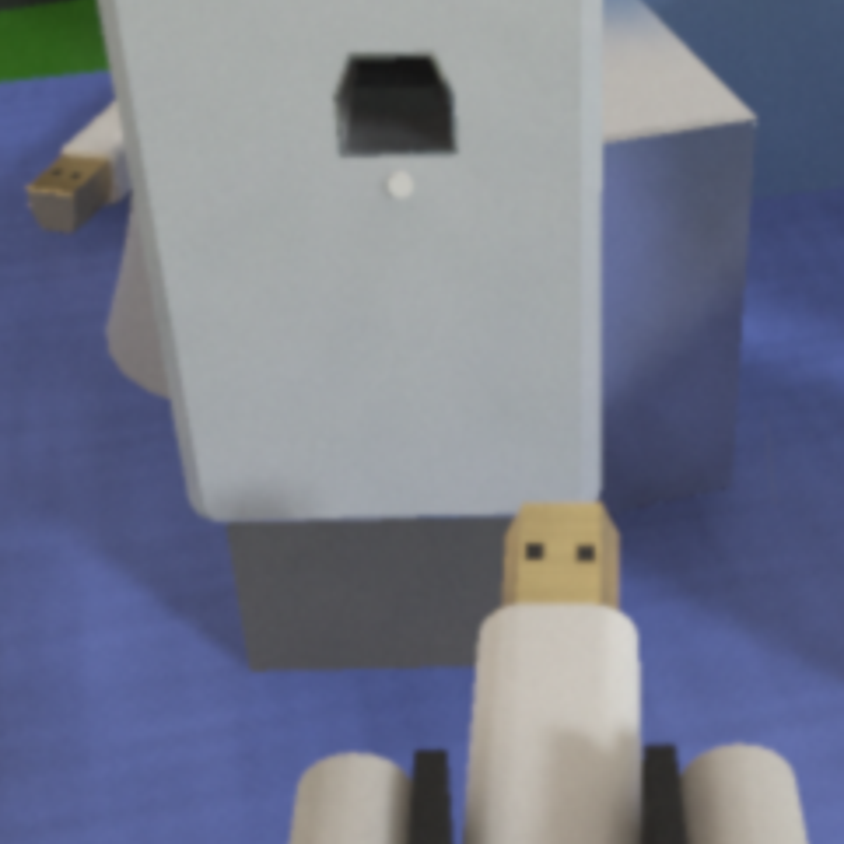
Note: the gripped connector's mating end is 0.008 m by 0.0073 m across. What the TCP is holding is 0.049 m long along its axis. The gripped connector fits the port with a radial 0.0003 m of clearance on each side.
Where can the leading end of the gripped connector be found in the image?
(562, 539)

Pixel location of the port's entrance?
(394, 105)

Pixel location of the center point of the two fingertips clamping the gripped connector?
(546, 828)

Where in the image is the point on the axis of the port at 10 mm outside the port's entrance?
(387, 165)

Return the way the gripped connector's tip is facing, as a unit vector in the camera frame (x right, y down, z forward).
[0.03, -0.60, 0.80]

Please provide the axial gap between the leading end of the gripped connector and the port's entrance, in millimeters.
26.0 mm

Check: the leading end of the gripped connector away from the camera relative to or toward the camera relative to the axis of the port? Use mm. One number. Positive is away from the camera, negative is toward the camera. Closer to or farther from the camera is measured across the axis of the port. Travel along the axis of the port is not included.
21.3

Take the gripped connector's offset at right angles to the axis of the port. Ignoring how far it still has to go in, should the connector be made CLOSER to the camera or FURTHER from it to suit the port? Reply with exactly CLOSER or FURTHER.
CLOSER

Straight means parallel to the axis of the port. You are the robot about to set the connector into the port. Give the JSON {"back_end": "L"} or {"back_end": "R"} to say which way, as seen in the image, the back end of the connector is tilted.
{"back_end": "L"}

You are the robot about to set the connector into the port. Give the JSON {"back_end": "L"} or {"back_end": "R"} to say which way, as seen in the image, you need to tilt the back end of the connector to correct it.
{"back_end": "R"}

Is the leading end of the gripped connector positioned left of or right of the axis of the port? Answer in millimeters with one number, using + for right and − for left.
13.5

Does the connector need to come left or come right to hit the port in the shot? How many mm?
Left, 13.5 mm
